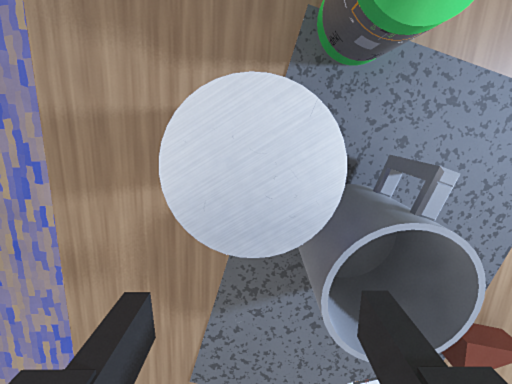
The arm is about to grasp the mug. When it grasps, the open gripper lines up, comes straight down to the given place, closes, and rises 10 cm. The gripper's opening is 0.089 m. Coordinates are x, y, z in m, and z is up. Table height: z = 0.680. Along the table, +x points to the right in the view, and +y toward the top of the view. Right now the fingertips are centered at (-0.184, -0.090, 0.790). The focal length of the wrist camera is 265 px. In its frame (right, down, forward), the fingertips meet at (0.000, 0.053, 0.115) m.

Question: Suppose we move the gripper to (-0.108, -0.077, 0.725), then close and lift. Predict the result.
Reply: It's held firmly, and lifts cleanly.

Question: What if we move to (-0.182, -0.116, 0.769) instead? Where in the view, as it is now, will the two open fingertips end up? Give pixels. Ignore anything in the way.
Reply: (175, 330) and (343, 329)

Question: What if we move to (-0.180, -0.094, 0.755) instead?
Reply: (185, 277) and (342, 276)

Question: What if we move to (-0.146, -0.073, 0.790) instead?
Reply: (240, 280) and (453, 278)

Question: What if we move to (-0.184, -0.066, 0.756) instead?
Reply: (172, 233) and (339, 232)

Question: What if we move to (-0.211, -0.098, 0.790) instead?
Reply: (93, 331) and (295, 330)

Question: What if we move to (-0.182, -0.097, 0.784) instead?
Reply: (163, 319) and (356, 318)

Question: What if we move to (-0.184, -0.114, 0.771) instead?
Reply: (171, 328) and (340, 327)
